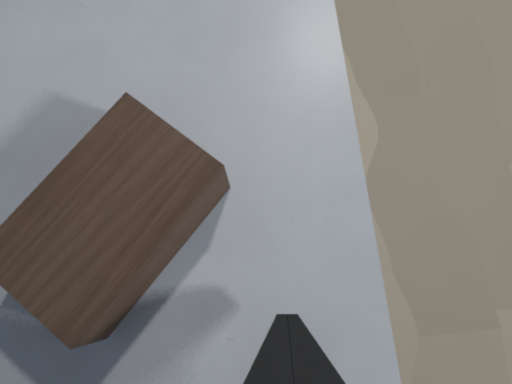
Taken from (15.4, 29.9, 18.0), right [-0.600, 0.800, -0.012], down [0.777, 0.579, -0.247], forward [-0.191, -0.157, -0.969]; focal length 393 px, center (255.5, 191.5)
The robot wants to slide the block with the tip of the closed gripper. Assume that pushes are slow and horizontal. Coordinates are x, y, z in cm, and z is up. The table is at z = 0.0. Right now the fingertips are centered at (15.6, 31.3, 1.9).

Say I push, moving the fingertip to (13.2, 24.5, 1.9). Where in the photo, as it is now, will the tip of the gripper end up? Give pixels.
(191, 171)

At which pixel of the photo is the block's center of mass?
(116, 218)

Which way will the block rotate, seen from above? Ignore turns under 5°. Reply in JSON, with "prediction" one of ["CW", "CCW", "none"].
{"prediction": "CCW"}
